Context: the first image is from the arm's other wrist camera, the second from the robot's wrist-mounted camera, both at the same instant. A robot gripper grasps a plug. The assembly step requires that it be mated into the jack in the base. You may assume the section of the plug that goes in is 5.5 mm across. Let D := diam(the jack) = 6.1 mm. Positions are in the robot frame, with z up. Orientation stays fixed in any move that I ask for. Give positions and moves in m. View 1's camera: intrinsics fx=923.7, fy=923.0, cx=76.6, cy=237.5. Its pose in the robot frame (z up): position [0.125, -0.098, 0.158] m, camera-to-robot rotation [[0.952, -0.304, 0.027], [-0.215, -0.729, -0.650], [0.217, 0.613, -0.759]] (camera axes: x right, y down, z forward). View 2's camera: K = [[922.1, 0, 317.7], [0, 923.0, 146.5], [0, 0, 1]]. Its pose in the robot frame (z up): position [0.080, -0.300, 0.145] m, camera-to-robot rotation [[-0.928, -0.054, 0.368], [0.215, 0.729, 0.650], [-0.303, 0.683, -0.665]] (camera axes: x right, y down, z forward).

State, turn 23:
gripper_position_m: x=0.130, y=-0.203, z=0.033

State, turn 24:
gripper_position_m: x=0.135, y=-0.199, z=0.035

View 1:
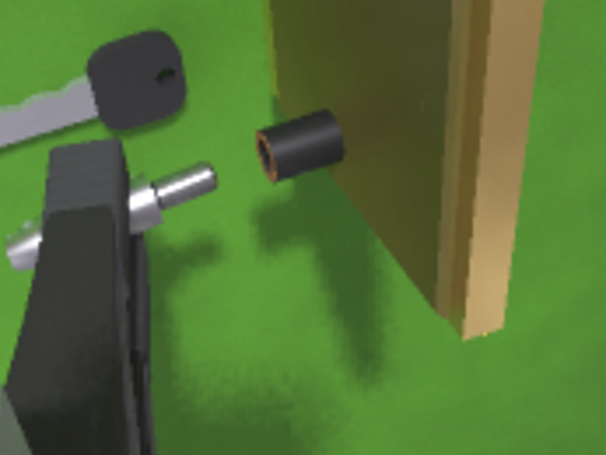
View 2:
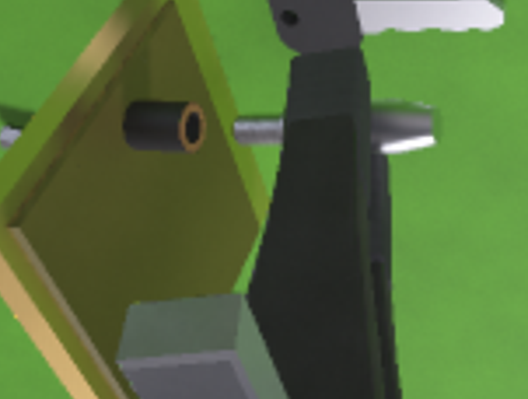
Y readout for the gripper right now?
-0.199 m
